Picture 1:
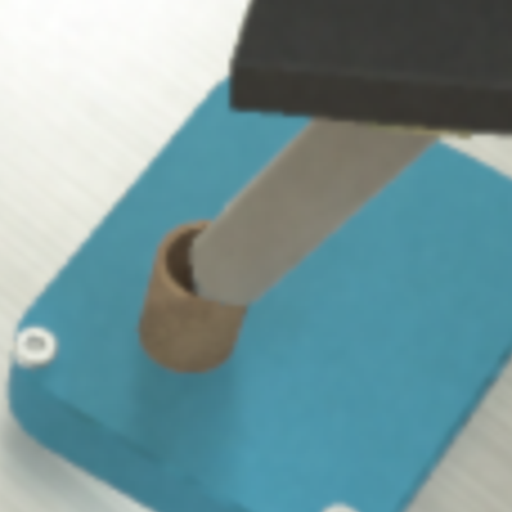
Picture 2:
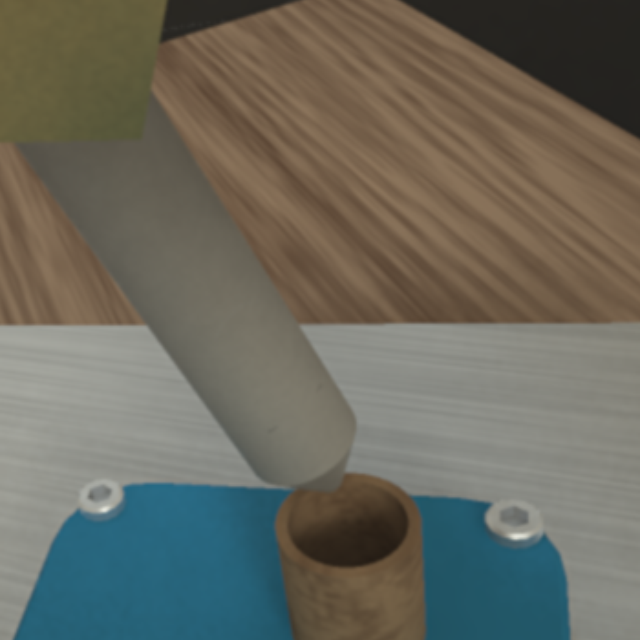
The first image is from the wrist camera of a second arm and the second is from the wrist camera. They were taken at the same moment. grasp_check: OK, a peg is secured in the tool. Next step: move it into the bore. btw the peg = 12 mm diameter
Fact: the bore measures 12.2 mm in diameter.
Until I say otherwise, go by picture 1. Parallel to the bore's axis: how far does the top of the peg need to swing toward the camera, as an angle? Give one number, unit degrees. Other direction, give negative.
-0.7
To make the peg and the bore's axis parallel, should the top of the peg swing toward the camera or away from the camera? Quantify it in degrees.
away, 0.7°
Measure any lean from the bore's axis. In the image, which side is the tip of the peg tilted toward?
Left
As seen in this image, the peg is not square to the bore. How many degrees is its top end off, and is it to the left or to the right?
20.1 degrees, to the right
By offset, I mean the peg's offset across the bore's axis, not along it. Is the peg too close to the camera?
Yes.
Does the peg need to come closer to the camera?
No.
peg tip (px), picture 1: (203, 290)
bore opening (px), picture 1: (208, 262)
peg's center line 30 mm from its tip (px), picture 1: (325, 176)
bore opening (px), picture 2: (347, 522)
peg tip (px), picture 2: (331, 483)
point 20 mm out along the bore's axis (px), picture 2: (332, 372)
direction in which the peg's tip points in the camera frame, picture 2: [0.54, 0.68, 0.51]
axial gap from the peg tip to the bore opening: 0.6 mm
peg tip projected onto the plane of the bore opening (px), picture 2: (331, 487)
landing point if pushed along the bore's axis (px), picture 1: (202, 293)
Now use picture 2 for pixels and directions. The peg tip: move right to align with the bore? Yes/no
yes
